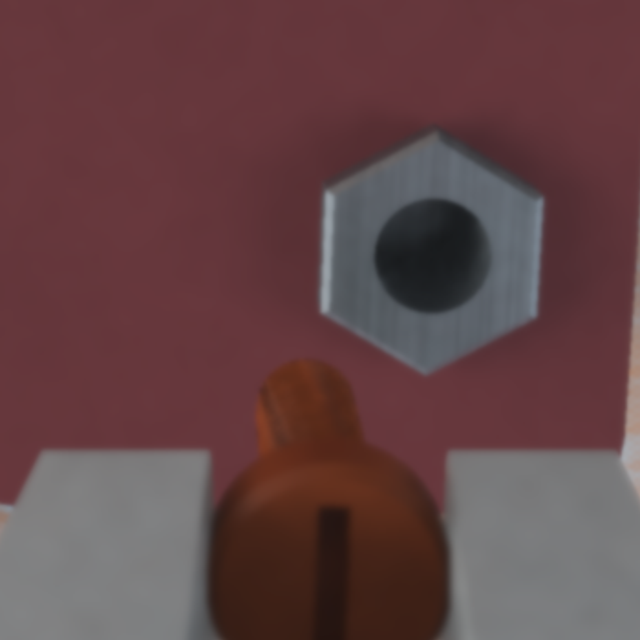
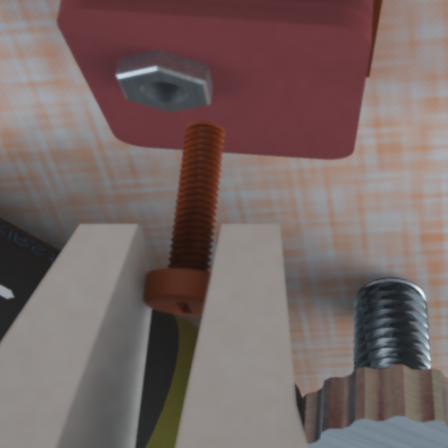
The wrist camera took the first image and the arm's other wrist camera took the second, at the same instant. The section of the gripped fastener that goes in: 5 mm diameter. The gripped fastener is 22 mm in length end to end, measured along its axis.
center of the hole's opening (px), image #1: [432, 256]
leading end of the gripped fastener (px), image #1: [305, 404]
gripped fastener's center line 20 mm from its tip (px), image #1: [327, 562]
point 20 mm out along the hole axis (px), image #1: [486, 362]
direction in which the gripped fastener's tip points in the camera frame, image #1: [-0.06, -0.15, 0.99]
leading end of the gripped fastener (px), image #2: [205, 128]
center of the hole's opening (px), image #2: [164, 92]
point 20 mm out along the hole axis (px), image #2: [143, 236]
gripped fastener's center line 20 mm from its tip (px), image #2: [186, 286]
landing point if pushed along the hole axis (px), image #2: [212, 75]
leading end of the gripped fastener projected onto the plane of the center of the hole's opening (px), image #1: [299, 362]
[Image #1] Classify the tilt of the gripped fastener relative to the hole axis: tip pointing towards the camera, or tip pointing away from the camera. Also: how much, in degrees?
0.0 degrees
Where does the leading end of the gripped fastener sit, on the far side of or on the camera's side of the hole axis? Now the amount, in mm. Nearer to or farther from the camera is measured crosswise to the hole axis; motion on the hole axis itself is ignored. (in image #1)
far side, 3.5 mm
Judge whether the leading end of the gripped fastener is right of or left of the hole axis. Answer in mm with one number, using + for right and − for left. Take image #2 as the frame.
5.8
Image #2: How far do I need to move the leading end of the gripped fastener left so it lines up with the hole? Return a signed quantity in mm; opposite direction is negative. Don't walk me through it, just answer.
5.8
